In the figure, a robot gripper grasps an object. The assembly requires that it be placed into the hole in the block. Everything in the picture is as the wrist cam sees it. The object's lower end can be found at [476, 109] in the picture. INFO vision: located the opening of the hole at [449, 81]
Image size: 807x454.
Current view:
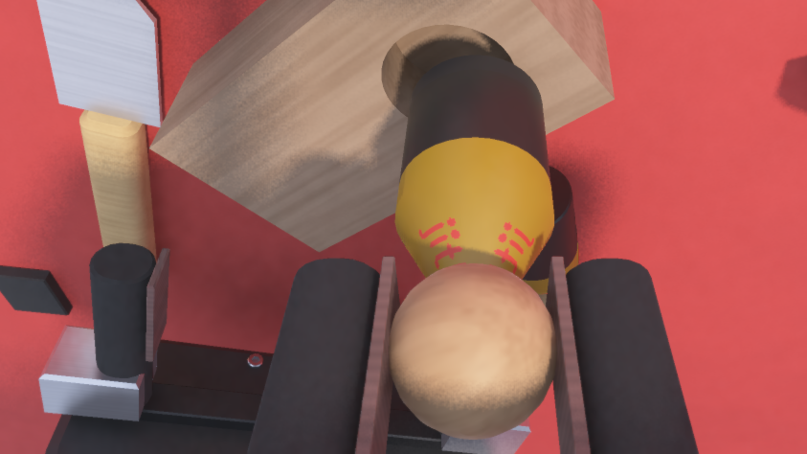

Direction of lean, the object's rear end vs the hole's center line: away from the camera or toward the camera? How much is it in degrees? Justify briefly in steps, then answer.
If it were straight, the object would be seen about 43° from end-on
It's seen about 38° from end-on
Its rear end leans 43 - 38 = 5° toward the camera, so its leading end points away from the camera
Final answer: toward, 5 deg

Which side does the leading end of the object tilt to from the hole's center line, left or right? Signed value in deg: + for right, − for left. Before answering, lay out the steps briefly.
Leading end at [476, 109]
50 mm back along its center line: [473, 327]
If it were straight, that would be at [463, 339]
The difference has a component of 8.3 px right
At about 6.88 px/mm, that's 8.3 / 6.88 = 1.2 mm
Its rear end leans asin(1.2 / 50) = 1° that way, so its leading end points left
Final answer: -1

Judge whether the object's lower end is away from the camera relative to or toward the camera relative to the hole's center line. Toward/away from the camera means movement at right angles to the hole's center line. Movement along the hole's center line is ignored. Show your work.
Leading end at [476, 109], hole at [449, 81]
Gap along the axis ≈ 5.0 mm
Pushed straight in, it lands at [477, 92]
Its miss has a component of 8.7 px away from the camera
Scale that way ≈ 3.79 px/mm
Offset = 8.7 / 3.79 = 2.3 mm
Final answer: away

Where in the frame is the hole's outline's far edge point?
[446, 130]

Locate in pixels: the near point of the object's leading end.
[481, 55]

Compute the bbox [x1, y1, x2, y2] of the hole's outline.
[381, 24, 517, 130]

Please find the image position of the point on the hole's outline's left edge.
[381, 76]

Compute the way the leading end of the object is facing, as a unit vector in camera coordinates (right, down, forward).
[0.01, -0.70, 0.71]

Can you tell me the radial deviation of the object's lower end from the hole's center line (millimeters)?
6.2 mm
